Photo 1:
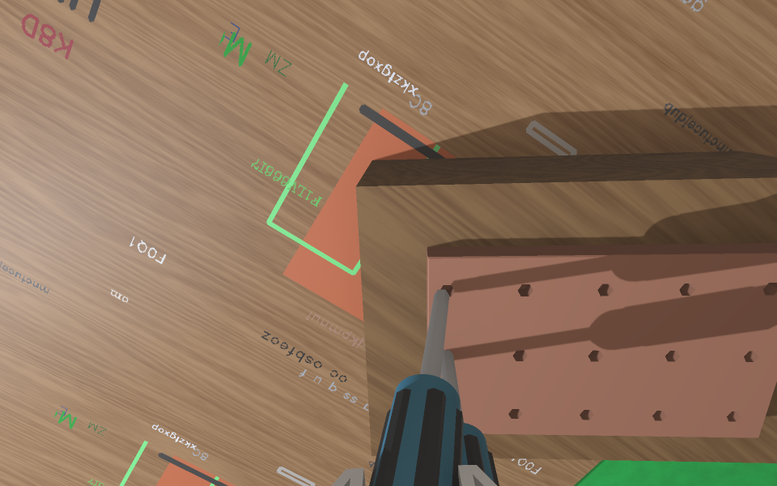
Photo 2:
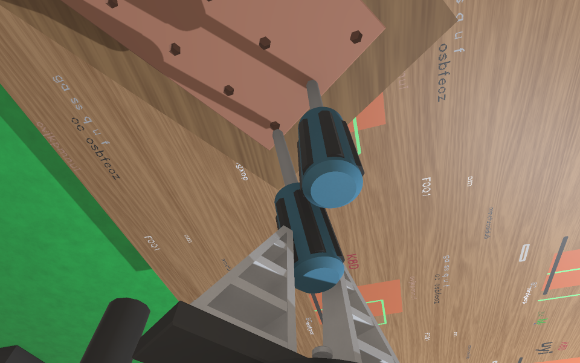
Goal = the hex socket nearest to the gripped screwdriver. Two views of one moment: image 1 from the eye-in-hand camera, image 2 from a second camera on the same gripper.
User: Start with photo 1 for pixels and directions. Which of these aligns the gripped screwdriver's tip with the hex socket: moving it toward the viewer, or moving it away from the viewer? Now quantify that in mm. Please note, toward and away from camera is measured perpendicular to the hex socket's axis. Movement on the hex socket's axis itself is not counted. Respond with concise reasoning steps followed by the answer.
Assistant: Photo 1: tip at [441, 294], hex socket at [447, 291]
Photo 2: tip at [277, 133], hex socket at [274, 126]
Let g be the gap along the axis, d the offset away from photo 1's camera, and s the offset to the right in photo 1
s ≈ -2.9 mm
In photo 1 it looks 1.4 mm out along the axis: 0.44 g + 0.9 d + 0.01 s = 1.4
In photo 2 it looks 4.9 mm out along the axis: 0.44 g - 0.8 d - 0.41 s = 4.9
Solving: g = 6.0 mm, d = -1.3 mm
Answer: away, 1.3 mm
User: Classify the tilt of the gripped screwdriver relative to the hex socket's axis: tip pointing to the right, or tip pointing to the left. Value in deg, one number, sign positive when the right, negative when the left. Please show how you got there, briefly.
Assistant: Tip at [441, 294]
50 mm back along its center line: [432, 360]
If it were straight, that would be at [450, 352]
The difference has a component of 19.0 px to the left
At about 2.57 px/mm, that's 19.0 / 2.57 = 7.4 mm
Its rear end leans asin(7.4 / 50) = 9° that way, so its tip points to the right
Answer: +9
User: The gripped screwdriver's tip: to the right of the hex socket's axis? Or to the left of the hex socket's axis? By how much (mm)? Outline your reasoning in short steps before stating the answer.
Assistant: Tip at [441, 294], hex socket at [447, 291]
Gap along the axis ≈ 6.0 mm
Pushed straight in, it lands at [441, 289]
Its miss has a component of 5.8 px to the left
Scale that way ≈ 1.96 px/mm
Offset = 5.8 / 1.96 = 3.0 mm
Answer: left, 3.0 mm
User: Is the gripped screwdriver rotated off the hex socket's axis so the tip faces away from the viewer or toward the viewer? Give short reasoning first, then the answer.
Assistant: Tip at [441, 294]
50 mm back along its center line: [432, 360]
If it were straight, that would be at [450, 352]
The difference has a component of 6.4 px away from the viewer
At about 2.2 px/mm, that's 6.4 / 2.2 = 2.9 mm
Its rear end leans asin(2.9 / 50) = 3° that way, so its tip points toward the viewer
Answer: toward
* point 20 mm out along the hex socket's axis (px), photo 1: [450, 309]
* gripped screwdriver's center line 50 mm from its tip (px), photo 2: [289, 175]
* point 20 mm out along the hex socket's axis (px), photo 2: [274, 139]
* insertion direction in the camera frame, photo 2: [-0.01, -0.59, 0.81]
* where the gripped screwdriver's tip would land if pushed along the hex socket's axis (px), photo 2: [277, 129]
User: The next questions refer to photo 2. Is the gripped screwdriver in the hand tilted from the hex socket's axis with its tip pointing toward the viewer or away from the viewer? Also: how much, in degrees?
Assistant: toward, 1°
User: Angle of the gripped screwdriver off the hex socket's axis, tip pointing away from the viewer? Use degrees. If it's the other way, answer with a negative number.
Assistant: -1
